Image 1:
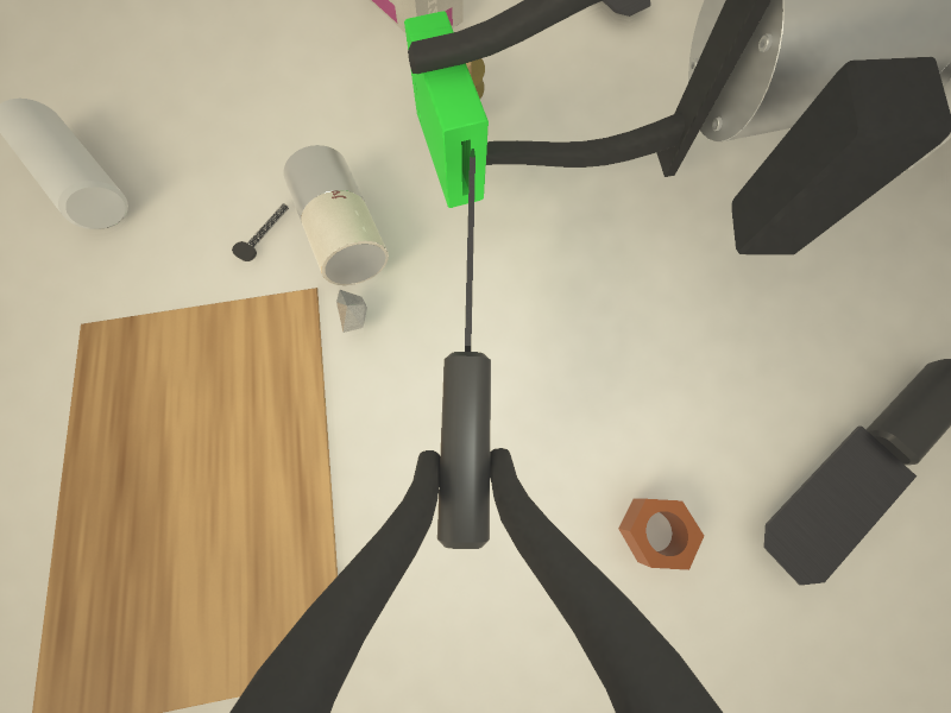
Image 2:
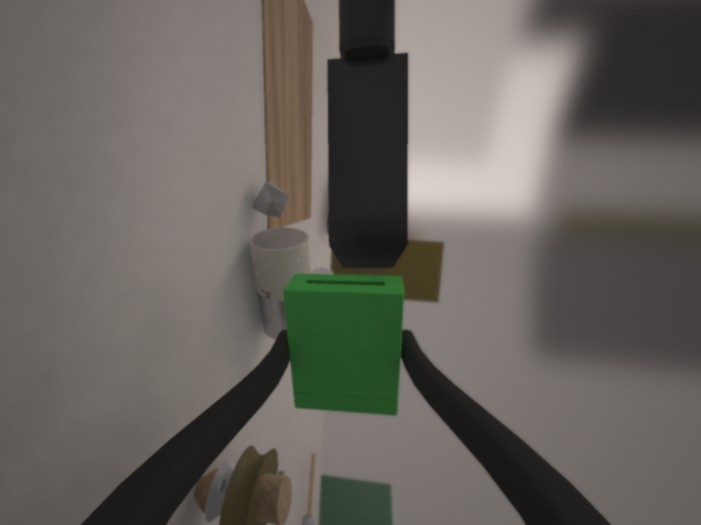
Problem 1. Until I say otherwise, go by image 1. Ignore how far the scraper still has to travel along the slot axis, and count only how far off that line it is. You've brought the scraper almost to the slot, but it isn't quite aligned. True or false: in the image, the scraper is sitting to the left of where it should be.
False
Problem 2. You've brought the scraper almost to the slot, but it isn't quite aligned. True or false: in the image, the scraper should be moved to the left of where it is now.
True
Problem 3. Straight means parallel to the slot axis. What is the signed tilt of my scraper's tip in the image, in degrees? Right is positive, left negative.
18°
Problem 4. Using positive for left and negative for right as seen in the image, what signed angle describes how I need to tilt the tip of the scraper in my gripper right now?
18°
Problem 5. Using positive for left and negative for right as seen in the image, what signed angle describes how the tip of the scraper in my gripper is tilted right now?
-18°
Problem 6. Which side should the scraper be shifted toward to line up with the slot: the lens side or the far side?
the far side
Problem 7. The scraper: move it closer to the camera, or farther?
Farther
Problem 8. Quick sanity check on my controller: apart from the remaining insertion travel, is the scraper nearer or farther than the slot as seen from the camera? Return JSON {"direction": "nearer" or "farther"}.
{"direction": "nearer"}
